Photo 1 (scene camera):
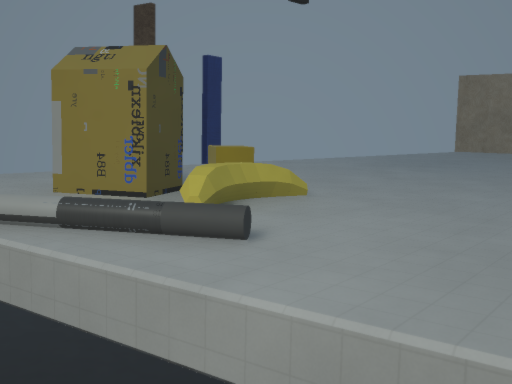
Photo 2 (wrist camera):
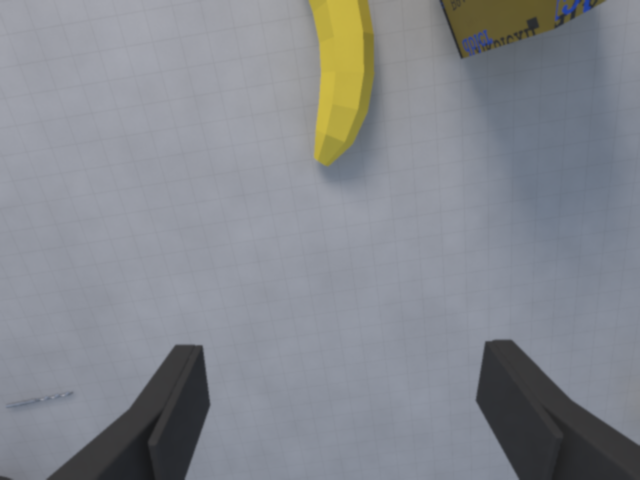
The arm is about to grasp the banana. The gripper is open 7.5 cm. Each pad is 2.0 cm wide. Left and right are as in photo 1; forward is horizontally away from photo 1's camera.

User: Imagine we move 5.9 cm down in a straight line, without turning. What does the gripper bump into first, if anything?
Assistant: Nothing
